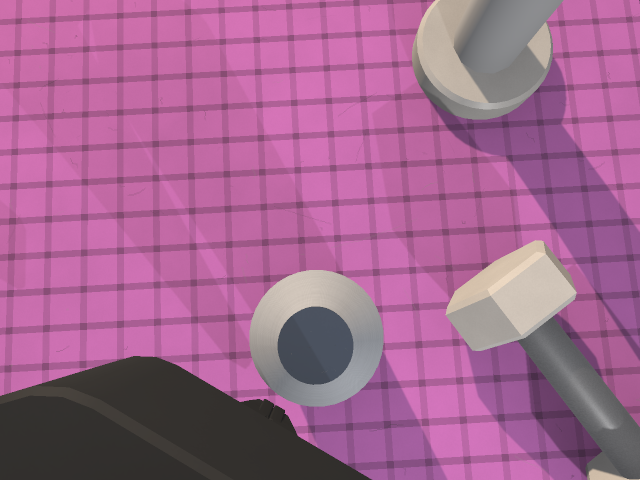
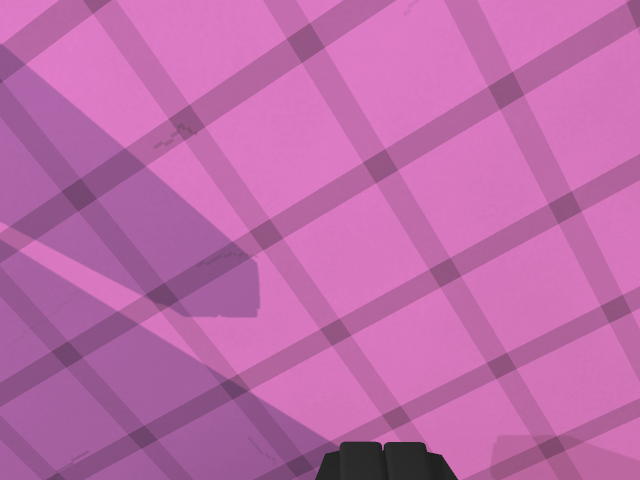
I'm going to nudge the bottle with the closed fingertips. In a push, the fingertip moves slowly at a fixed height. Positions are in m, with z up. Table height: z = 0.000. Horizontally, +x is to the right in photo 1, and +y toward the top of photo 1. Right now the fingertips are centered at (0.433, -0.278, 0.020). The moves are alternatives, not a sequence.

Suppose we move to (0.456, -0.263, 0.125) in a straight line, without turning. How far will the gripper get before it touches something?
All the way

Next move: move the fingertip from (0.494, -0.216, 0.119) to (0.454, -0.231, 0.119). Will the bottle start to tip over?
Yes.

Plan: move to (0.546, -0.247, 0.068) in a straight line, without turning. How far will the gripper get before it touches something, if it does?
About 0.028 m
